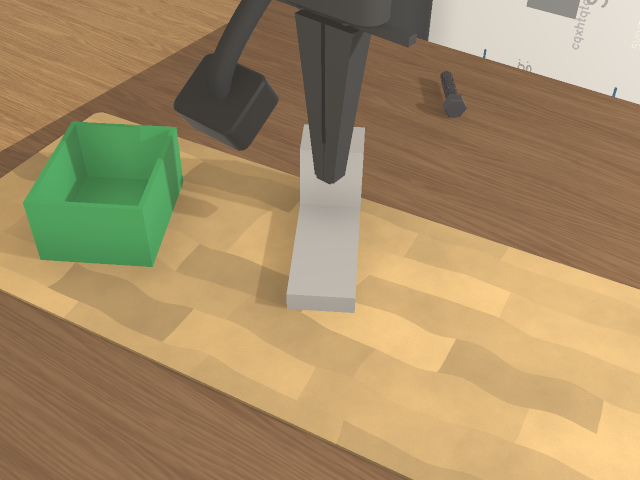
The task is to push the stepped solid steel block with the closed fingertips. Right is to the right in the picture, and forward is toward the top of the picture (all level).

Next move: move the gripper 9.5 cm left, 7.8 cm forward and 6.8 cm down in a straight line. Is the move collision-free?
No.
